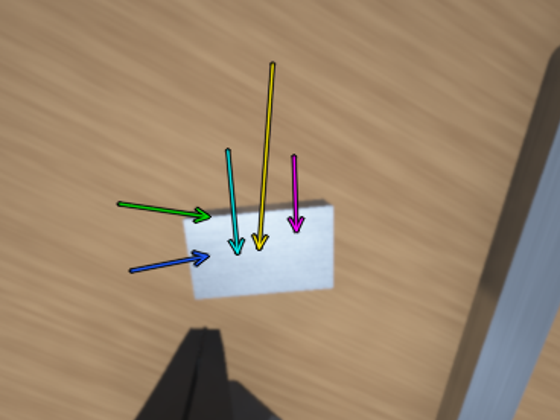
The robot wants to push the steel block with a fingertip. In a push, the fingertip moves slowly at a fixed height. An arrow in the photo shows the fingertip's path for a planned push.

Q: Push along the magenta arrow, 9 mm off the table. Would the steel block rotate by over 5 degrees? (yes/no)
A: yes
